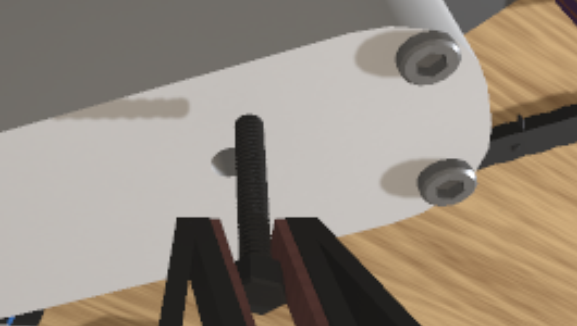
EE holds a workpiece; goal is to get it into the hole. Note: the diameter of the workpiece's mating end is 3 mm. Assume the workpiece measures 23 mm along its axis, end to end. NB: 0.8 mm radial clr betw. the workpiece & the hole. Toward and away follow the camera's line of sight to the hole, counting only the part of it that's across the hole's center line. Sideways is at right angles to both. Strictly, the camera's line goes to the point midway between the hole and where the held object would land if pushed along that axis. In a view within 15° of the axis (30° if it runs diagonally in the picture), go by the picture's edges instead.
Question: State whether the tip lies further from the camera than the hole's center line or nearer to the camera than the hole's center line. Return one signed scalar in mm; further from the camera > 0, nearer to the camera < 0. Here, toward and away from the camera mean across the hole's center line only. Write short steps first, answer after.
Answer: Tip at (249, 123), hole at (231, 162)
Gap along the axis ≈ 2.5 mm
Pushed straight in, it lands at (243, 107)
Its miss has a component of 49.2 px nearer to the camera
Scale that way ≈ 6.61 px/mm
Offset = 49.2 / 6.61 = 7.4 mm
Answer: -7.4
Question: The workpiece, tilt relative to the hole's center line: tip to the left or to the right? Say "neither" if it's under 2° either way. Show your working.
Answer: Tip at (249, 123)
20 mm back along its center line: (255, 272)
If it were straight, that would be at (296, 273)
The difference has a component of 39.0 px to the left
At about 11.4 px/mm, that's 39.0 / 11.4 = 3.4 mm
Its rear end leans asin(3.4 / 20) = 10° that way, so its tip points to the right
Answer: right
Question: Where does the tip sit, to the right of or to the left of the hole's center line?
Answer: right
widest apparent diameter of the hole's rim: 42 px
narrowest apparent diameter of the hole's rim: 28 px
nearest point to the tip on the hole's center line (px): (236, 178)
